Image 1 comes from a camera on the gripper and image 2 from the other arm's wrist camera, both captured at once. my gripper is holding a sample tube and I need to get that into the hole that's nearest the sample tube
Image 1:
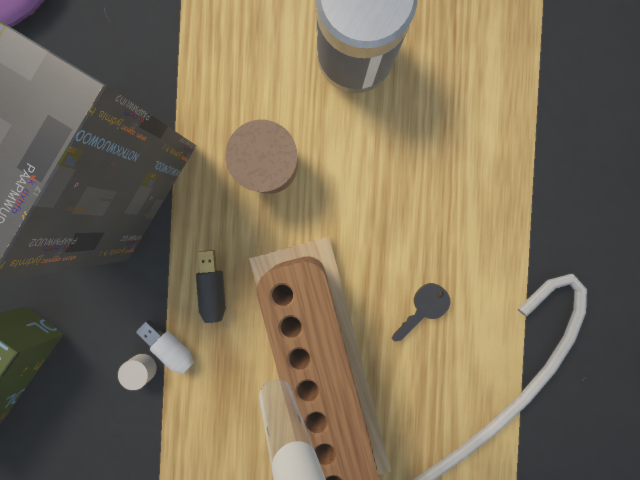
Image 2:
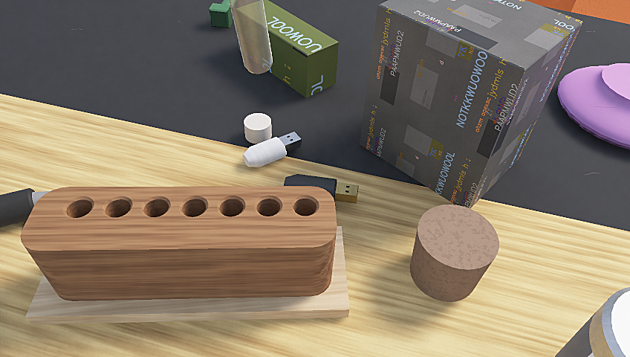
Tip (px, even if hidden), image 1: [275, 393]
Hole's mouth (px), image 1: [290, 327]
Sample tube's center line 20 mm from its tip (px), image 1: [286, 433]
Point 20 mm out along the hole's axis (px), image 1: [286, 340]
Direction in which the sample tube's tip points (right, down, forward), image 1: [-0.24, -0.03, 0.97]
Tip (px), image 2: [258, 64]
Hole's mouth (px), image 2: [268, 205]
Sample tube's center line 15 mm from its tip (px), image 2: [251, 26]
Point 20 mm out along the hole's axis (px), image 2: [266, 171]
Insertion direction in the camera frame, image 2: [-0.05, 0.70, 0.71]
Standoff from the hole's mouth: 68.1 mm
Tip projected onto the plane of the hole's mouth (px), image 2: [267, 208]
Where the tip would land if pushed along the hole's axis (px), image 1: [293, 327]
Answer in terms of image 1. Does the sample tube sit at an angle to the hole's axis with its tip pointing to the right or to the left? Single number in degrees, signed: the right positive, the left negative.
-14
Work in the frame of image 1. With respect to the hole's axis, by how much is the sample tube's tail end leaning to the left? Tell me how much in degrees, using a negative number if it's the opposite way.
-14
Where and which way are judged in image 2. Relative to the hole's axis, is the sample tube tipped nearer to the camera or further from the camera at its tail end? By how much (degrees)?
13° nearer
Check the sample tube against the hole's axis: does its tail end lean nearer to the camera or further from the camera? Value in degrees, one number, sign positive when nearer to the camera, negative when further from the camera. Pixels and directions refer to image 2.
+13
